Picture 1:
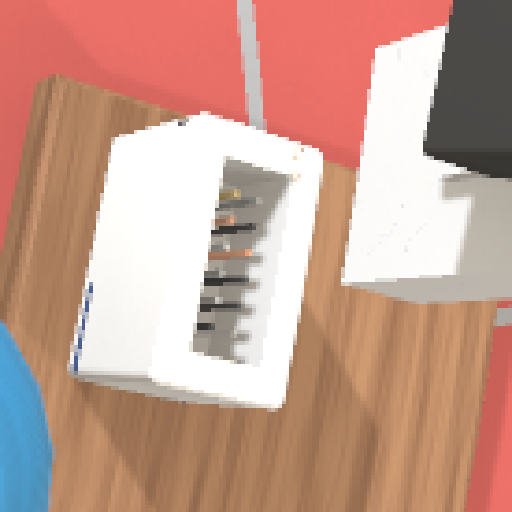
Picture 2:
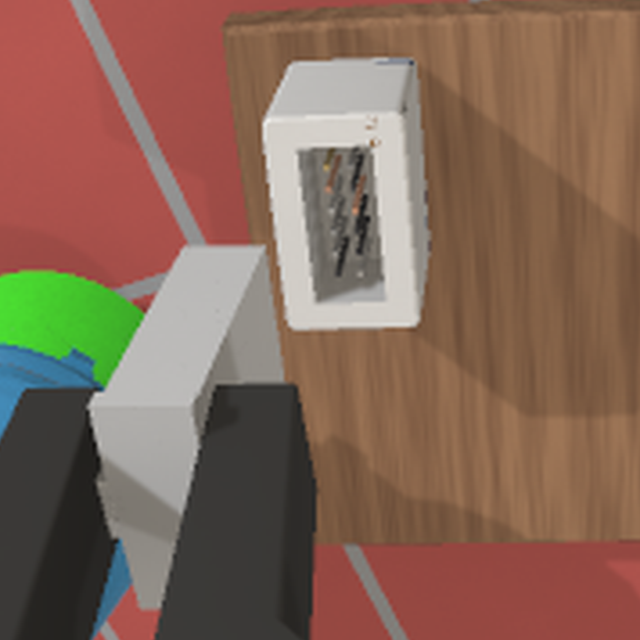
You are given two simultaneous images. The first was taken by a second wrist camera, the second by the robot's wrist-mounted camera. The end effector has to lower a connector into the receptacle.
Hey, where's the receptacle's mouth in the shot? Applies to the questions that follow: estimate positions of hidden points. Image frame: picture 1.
(243, 262)
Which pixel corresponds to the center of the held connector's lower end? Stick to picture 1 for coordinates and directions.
(396, 176)
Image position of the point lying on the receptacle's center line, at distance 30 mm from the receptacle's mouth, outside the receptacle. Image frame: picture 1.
(419, 245)
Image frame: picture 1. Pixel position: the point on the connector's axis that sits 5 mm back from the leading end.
(431, 169)
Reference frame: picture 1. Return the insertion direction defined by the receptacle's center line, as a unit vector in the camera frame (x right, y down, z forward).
[-0.35, 0.14, 0.93]
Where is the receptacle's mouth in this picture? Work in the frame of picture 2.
(342, 227)
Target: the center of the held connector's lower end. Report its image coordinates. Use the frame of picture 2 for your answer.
(239, 335)
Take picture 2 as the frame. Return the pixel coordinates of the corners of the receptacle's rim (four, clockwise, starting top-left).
(296, 148), (372, 145), (386, 302), (315, 303)
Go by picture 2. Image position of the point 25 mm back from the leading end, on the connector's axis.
(176, 482)
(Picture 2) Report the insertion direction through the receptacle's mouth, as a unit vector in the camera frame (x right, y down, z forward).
[0.04, -0.54, 0.84]
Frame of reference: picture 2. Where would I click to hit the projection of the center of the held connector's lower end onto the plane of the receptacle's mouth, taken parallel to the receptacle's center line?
(288, 196)
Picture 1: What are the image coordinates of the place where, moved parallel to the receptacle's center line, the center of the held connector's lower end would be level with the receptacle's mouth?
(202, 207)
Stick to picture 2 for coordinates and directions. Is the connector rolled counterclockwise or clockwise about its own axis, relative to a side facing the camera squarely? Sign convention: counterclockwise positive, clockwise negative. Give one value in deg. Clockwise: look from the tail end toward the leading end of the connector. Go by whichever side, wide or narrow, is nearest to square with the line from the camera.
28
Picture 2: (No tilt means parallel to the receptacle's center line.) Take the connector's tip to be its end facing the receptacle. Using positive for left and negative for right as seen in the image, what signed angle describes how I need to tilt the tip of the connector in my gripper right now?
2°
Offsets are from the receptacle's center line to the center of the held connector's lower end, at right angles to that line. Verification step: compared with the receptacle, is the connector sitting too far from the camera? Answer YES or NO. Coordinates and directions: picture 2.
NO
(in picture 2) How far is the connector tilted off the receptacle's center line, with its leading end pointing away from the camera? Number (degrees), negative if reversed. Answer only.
-1
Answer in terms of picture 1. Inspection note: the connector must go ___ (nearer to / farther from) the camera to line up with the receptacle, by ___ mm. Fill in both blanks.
Farther from, 4 mm
